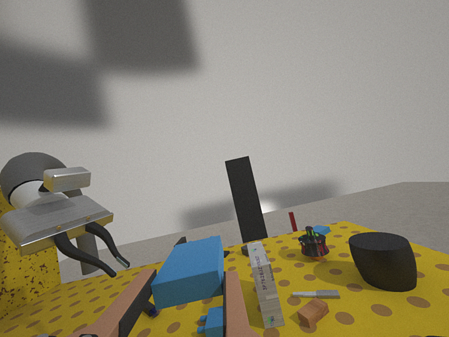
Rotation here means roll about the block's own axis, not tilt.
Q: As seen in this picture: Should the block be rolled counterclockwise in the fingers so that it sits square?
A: No
